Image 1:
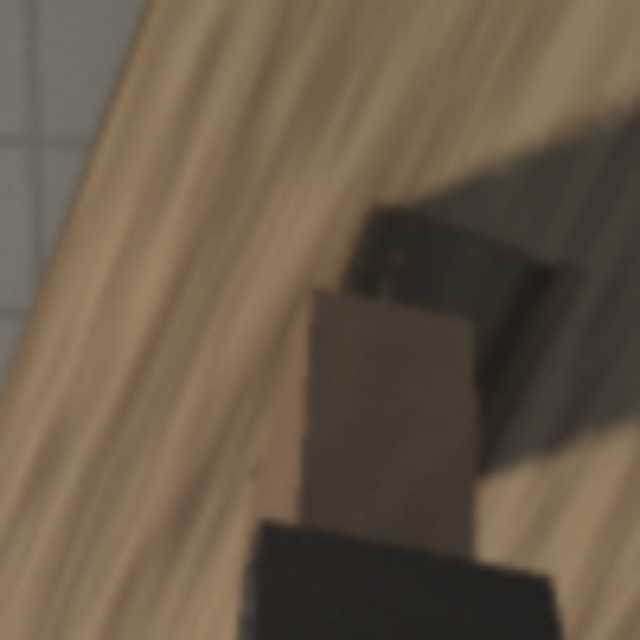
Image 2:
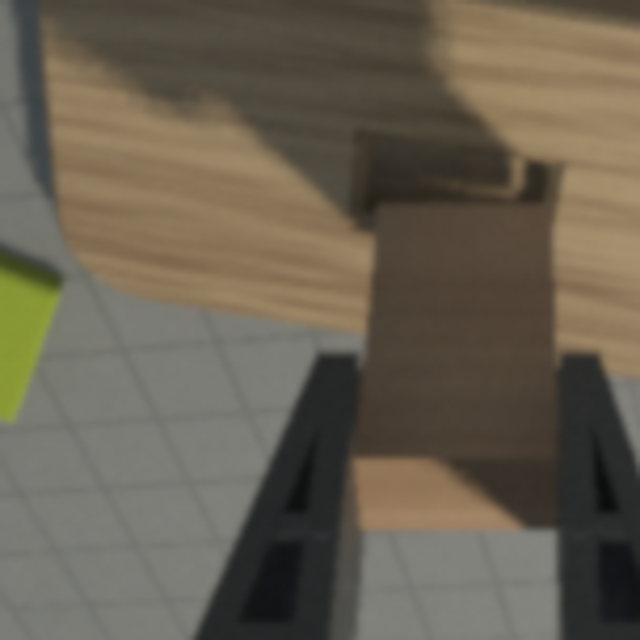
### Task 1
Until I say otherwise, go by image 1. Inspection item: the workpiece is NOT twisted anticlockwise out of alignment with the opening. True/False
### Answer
False
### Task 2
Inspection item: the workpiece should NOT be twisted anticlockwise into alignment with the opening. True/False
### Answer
True
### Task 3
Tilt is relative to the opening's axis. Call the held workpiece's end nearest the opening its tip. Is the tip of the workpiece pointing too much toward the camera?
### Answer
Yes
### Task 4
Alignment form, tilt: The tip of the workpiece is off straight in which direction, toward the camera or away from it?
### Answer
The tip is off straight by 5° toward the camera.
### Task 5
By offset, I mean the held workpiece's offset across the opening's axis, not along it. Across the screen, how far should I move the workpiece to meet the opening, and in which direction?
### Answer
3.6 mm to the right
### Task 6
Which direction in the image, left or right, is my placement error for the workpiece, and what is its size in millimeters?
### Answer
Left, 3.6 mm
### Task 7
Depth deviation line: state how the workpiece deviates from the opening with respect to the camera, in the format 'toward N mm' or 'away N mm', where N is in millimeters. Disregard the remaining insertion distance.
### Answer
away 0.8 mm
